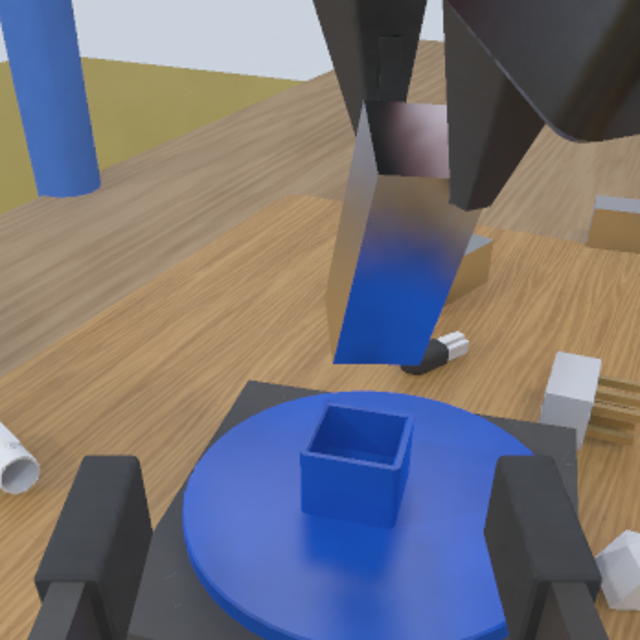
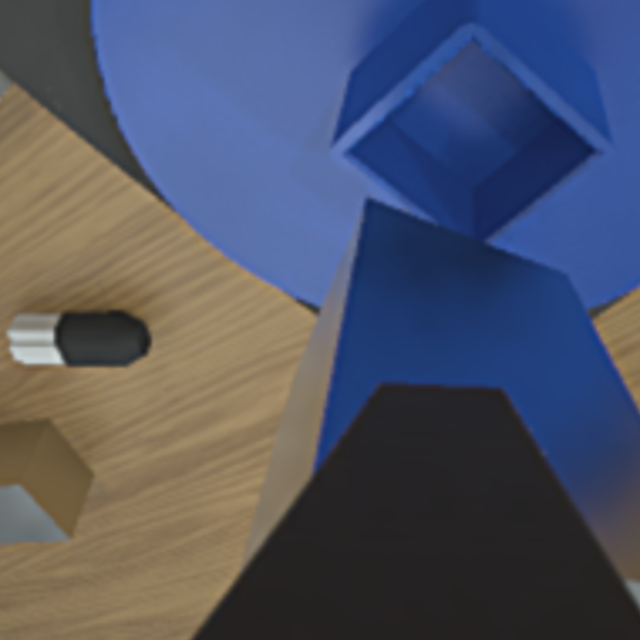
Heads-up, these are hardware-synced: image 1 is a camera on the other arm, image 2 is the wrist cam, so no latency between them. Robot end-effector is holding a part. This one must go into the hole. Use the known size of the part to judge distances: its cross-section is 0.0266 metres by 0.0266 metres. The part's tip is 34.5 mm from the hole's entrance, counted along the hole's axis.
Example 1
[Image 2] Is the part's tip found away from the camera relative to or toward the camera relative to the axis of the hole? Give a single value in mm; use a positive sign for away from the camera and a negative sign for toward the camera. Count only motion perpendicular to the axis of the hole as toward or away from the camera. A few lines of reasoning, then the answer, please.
Image 2: tip at (427, 330), hole at (472, 155)
Image 1: tip at (371, 329), hole at (359, 432)
Let g be the gap along the axis, d the offset away from image 2's camera, and s the offset to the right in image 2
s ≈ -5.3 mm
In image 2 it looks 22.1 mm out along the axis: 0.54 g + 0.84 d + 0.03 s = 22.1
In image 1 it looks 31.6 mm out along the axis: 0.8 g + 0.51 d - 0.31 s = 31.6
Solving: g = 34.8 mm, d = 4.1 mm
=> +4.1

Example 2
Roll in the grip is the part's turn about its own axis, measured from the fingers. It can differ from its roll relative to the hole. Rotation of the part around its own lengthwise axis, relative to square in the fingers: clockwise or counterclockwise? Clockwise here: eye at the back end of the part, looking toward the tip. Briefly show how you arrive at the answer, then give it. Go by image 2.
Across its tip, its midline runs from (327, 292) to (524, 365)
Square in the fingers, that would run from (321, 327) to (533, 330)
So it's rolled about 21° clockwise
=> Clockwise

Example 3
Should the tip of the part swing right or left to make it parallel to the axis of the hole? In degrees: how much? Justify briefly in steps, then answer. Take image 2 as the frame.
Tip at (427, 330)
10 mm back along its center line: (428, 361)
If it were straight, that would be at (423, 387)
The difference has a component of 4.5 px right
At about 8.66 px/mm, that's 4.5 / 8.66 = 0.5 mm
Its back end leans asin(0.5 / 10) = 3° that way, so its tip points left
=> Right, 3 degrees

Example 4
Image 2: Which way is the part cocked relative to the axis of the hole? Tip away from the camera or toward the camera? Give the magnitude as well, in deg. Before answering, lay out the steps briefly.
If it were straight, the part would be seen about 43° from end-on
It's seen about 21° from end-on
Its back end leans 43 - 21 = 22° toward the camera, so its tip points away from the camera
=> Away, 22 degrees

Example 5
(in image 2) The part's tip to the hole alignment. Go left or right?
Right

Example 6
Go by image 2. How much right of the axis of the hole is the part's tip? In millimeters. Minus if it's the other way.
-5.3

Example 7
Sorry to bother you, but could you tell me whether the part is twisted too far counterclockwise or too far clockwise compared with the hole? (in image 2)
Counterclockwise
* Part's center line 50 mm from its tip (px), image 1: (409, 200)
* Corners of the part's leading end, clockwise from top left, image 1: (324, 296), (406, 298), (419, 364), (332, 364)
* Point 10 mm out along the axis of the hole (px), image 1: (360, 407)
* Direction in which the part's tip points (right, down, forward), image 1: [-0.13, 0.52, 0.84]
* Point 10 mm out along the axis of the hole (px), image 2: (471, 192)
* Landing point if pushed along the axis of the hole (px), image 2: (436, 177)
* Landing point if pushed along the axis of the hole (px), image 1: (366, 421)

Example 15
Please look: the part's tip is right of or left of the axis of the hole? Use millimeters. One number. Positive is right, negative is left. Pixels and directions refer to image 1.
+2.2

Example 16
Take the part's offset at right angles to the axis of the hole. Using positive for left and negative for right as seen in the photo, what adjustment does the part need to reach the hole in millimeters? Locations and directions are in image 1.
+2.2 mm
